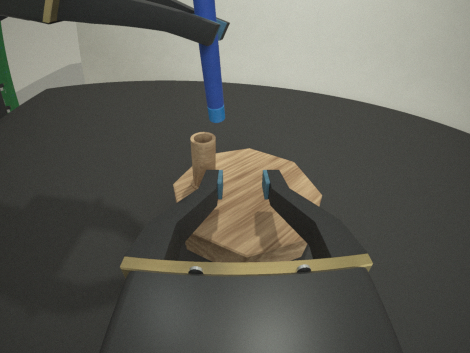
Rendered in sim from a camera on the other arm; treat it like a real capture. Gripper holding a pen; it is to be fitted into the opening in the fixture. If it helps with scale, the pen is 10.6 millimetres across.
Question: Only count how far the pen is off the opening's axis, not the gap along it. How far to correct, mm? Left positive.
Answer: 9.3 mm

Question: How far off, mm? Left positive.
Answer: -9.3 mm

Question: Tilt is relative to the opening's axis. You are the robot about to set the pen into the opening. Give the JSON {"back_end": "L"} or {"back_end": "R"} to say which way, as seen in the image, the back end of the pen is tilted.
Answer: {"back_end": "L"}

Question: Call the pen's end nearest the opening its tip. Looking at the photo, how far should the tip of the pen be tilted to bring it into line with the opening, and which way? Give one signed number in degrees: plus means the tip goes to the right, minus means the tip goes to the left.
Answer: -6°

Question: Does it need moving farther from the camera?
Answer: No.

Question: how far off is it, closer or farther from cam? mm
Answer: farther, 11.8 mm

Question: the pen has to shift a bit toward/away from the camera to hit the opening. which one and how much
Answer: toward, 11.8 mm

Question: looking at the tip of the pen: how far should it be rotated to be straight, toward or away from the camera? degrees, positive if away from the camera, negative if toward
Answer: -12°

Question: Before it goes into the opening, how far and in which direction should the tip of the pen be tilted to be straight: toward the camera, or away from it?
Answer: 12° toward the camera

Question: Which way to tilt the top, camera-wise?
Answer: Away from the camera.
